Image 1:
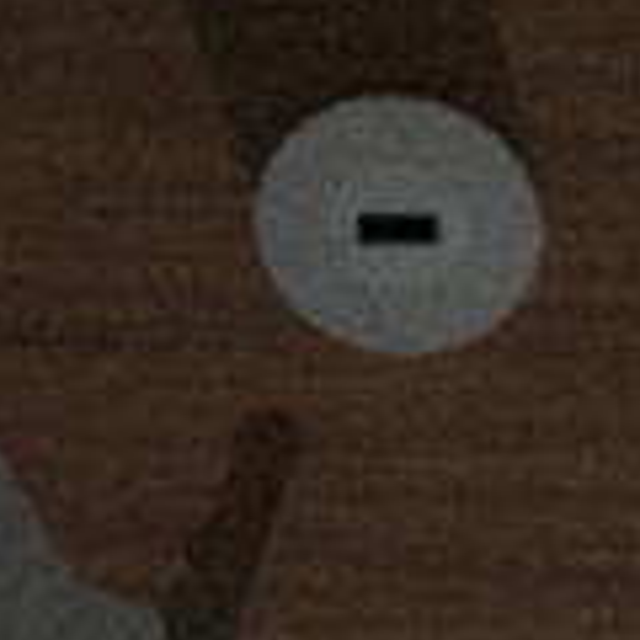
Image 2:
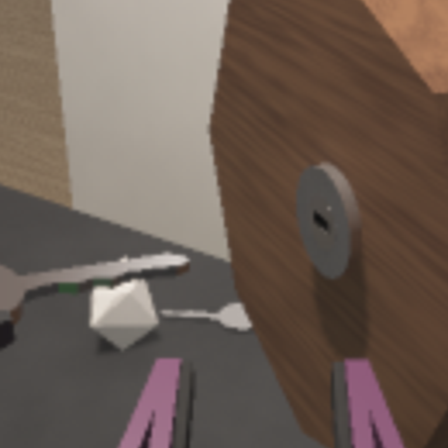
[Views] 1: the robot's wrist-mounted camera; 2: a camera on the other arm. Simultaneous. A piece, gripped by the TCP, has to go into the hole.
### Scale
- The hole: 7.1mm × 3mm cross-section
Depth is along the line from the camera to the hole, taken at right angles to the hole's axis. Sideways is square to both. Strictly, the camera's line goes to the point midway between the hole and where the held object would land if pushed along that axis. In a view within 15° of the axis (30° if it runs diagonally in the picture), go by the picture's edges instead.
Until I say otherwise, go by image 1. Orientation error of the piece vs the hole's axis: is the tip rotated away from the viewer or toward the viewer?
toward
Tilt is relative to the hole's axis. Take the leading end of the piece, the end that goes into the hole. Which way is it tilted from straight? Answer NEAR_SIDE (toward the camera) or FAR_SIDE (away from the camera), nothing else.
NEAR_SIDE
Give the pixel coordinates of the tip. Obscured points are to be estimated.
x=272, y=420
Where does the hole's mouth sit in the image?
x=398, y=228
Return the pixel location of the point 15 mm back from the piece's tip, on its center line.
x=225, y=548
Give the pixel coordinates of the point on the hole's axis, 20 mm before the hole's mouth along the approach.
x=361, y=341
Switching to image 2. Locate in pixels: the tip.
x=187, y=263
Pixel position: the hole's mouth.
x=321, y=222
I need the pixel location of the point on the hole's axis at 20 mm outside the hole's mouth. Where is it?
x=236, y=240
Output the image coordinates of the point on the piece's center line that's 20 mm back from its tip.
x=87, y=279
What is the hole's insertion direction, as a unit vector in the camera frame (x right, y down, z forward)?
[0.90, -0.19, 0.40]
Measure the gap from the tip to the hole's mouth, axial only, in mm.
32.5
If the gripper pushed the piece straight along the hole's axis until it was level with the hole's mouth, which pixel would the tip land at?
x=331, y=232
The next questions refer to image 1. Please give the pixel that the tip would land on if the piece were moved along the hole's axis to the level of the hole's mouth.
x=345, y=226
